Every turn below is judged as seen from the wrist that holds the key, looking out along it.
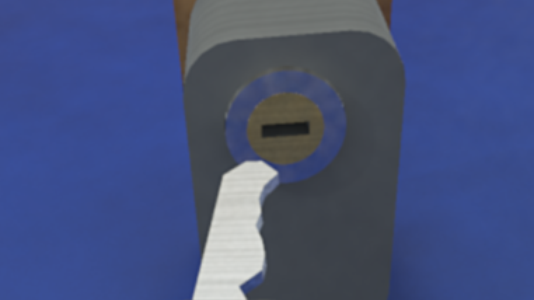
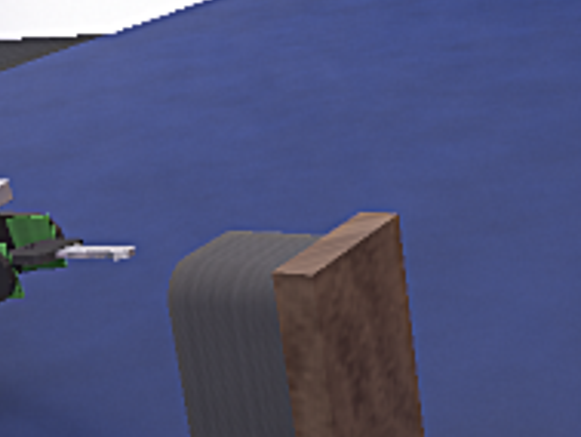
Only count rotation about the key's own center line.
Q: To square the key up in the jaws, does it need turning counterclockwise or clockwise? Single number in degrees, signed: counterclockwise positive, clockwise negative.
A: -10

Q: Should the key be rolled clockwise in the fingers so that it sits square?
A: Yes
